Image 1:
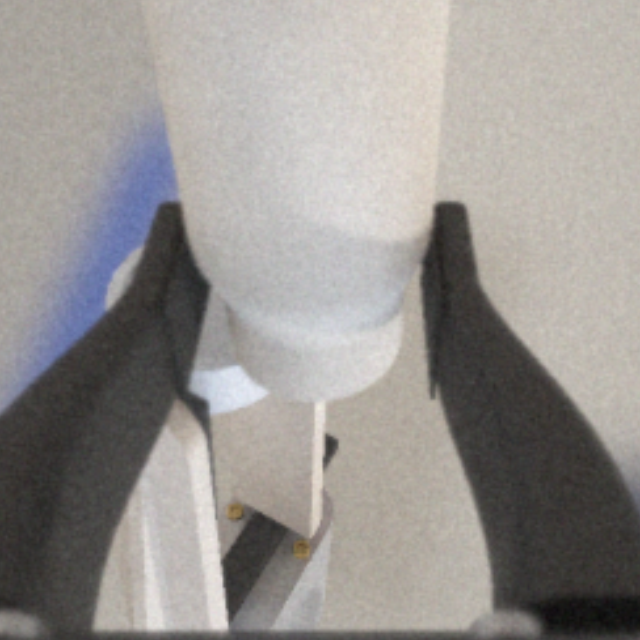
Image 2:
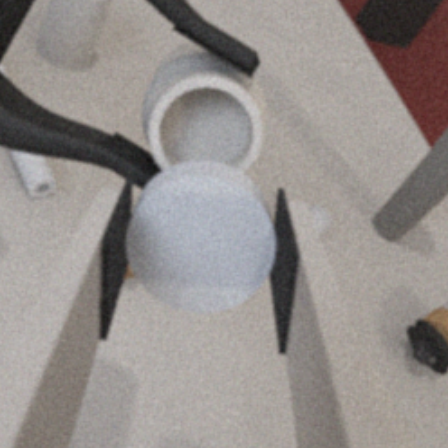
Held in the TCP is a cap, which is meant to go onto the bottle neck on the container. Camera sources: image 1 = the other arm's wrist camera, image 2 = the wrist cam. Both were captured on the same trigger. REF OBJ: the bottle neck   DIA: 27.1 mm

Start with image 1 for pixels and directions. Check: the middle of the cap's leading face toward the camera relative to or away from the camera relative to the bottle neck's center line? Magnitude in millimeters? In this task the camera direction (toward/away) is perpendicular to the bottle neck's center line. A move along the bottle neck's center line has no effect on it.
Away, 14.3 mm
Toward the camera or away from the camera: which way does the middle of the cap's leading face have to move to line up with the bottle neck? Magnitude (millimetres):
Toward, 14.3 mm
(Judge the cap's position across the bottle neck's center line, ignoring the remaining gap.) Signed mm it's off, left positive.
17.0 mm
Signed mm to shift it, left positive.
-17.0 mm
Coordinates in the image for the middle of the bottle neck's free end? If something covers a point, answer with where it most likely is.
x=317, y=331
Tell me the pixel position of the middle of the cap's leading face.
x=207, y=290
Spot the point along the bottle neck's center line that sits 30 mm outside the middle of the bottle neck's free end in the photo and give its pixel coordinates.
x=323, y=436
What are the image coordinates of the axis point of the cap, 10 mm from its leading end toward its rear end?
x=209, y=327
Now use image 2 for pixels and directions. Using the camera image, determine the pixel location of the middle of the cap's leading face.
x=202, y=227
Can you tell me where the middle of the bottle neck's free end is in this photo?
x=206, y=134
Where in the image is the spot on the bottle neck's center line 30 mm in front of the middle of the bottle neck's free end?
x=209, y=163
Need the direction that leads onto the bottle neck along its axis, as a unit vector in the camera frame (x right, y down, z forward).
[-0.01, -0.26, 0.97]
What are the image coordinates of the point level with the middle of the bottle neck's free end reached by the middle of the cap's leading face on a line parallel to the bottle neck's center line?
x=202, y=224
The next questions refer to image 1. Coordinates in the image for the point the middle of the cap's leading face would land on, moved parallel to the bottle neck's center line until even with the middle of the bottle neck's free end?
x=205, y=281
